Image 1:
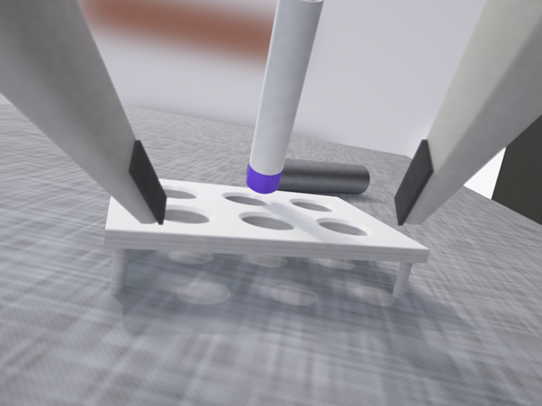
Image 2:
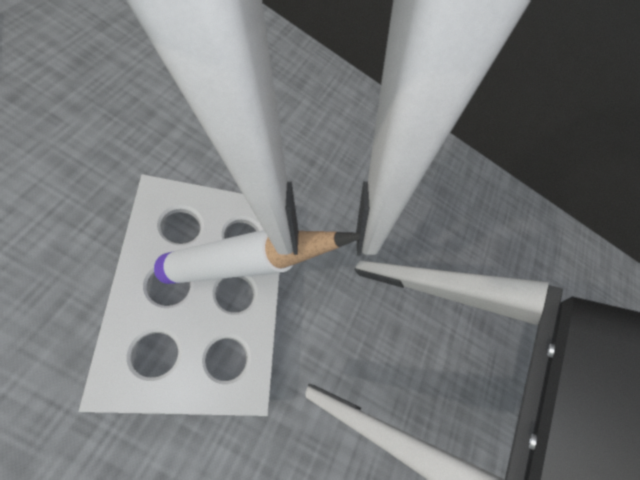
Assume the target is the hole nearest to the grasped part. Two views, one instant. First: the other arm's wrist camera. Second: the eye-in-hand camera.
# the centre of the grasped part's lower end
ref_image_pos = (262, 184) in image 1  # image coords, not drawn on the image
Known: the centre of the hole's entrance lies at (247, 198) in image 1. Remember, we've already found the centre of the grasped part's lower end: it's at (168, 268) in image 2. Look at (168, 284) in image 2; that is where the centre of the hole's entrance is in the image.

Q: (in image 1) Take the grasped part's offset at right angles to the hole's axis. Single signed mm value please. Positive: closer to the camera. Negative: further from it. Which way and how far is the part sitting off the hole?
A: -3.2
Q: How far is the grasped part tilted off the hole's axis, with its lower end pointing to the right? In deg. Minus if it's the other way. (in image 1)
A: -1
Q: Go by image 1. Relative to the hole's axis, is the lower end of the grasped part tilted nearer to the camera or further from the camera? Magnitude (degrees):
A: further, 29°
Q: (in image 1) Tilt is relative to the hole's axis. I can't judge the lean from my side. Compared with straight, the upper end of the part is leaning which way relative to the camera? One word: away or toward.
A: toward
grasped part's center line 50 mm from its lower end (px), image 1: (281, 94)
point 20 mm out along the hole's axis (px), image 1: (253, 159)
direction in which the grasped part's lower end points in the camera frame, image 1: [-0.17, 0.73, 0.66]
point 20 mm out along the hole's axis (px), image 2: (167, 274)
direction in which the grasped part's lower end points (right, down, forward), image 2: [-0.72, 0.13, 0.68]
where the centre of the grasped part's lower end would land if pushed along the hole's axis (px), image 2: (169, 272)
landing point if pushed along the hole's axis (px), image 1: (259, 199)
